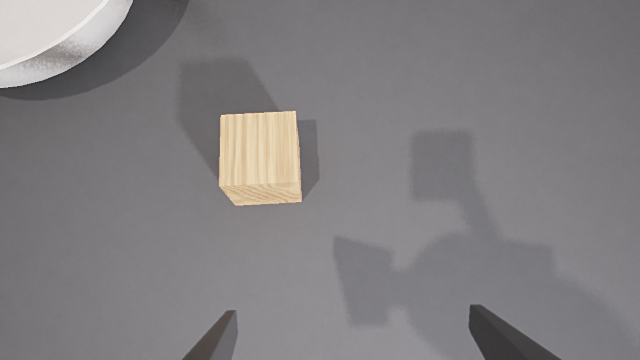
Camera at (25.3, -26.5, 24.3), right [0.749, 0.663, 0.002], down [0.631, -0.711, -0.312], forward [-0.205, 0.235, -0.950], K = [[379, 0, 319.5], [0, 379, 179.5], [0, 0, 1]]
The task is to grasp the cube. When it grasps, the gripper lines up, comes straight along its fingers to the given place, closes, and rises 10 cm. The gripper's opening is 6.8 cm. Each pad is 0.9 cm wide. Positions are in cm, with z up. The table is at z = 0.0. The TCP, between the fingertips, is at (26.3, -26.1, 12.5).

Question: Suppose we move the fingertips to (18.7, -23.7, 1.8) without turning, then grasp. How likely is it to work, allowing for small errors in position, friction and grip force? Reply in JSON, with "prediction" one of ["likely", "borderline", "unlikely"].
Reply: {"prediction": "borderline"}

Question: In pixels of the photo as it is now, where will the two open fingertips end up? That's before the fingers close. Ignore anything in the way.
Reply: (214, 194) and (325, 192)

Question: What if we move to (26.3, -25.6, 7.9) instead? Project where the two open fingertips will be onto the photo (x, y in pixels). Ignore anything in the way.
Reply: (269, 305) and (435, 301)

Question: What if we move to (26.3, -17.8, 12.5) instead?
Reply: (410, 128) and (606, 124)
